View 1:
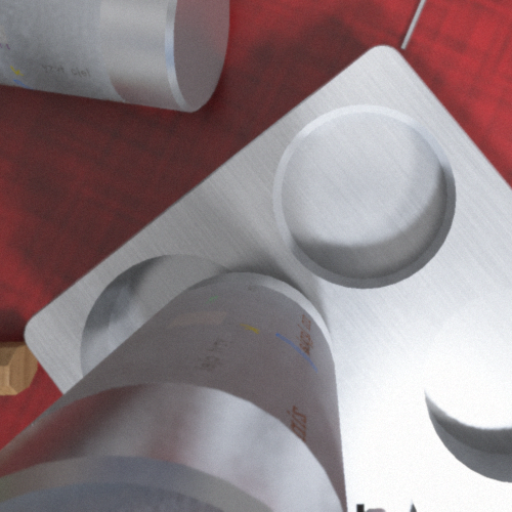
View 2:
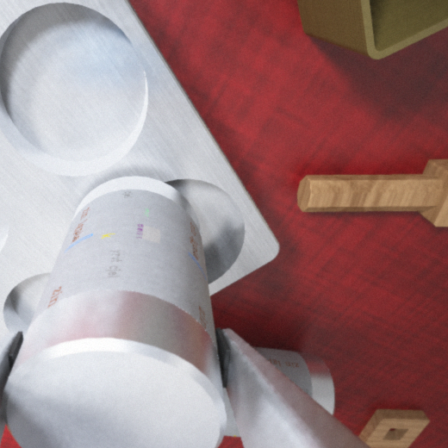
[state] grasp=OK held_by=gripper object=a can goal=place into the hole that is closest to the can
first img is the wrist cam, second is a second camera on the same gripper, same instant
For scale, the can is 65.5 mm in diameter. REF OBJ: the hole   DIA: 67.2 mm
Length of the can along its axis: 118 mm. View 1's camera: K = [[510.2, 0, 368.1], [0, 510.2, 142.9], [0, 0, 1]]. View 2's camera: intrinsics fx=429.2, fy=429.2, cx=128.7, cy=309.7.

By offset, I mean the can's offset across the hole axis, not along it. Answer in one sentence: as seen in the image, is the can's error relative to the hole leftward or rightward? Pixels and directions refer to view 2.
Its error is leftward.
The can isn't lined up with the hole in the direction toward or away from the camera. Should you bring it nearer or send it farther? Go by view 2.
Farther
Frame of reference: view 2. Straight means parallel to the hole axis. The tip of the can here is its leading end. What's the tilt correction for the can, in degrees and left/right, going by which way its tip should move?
5° left
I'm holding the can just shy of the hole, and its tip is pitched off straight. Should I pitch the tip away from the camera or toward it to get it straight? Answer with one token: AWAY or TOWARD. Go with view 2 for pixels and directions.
TOWARD
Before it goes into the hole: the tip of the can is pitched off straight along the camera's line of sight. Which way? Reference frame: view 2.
Away from the lens
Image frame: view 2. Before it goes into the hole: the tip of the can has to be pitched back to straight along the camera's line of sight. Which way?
Toward the lens
